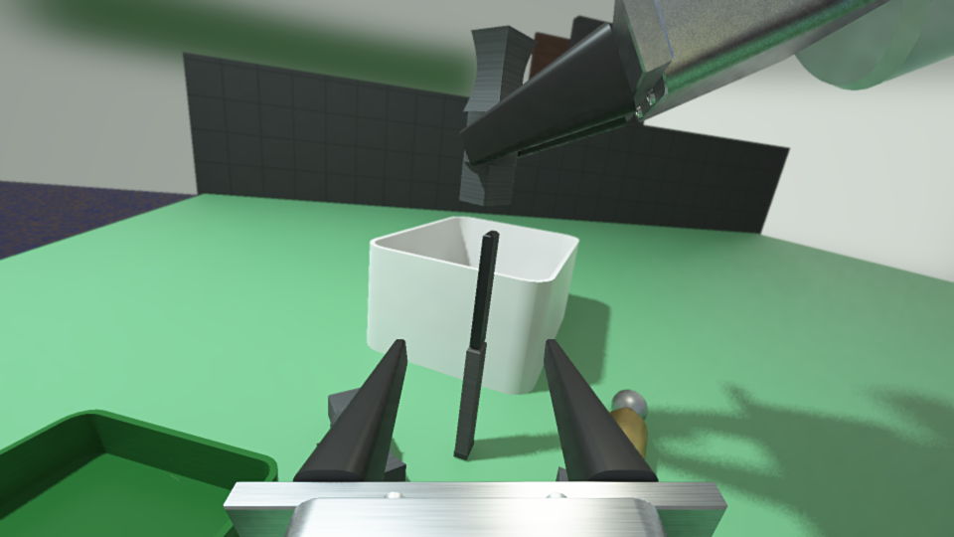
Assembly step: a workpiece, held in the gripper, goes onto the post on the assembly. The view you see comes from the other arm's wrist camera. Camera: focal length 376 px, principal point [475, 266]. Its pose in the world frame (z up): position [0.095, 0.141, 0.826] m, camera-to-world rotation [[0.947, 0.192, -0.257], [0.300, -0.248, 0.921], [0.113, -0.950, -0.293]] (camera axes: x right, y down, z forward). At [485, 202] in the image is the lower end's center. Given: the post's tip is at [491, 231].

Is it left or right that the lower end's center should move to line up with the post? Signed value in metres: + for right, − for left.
0.0040
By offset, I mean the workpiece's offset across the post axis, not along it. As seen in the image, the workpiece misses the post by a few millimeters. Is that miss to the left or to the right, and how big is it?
To the left, 4.0 mm
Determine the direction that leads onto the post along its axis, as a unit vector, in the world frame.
[0.00, 0.00, -1.00]
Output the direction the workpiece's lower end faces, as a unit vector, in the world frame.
[0.00, 0.00, -1.00]
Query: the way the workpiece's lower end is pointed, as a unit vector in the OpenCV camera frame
[-0.11, 0.95, 0.29]
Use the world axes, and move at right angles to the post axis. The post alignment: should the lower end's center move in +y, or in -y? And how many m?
0.0006 m +y
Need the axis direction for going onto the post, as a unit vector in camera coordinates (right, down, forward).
[-0.11, 0.95, 0.29]
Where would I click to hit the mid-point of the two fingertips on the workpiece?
[475, 151]
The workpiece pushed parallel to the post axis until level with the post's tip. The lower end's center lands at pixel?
[482, 230]
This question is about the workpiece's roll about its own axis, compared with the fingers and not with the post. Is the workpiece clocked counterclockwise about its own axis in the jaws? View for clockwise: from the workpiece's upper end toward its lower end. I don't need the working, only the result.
No
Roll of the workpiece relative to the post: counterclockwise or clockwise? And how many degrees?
22 deg clockwise
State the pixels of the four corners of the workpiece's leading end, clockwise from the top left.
[458, 200], [486, 199], [511, 204], [484, 206]
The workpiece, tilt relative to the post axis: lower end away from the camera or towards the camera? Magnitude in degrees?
0 deg
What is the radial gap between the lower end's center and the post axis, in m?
0.0040
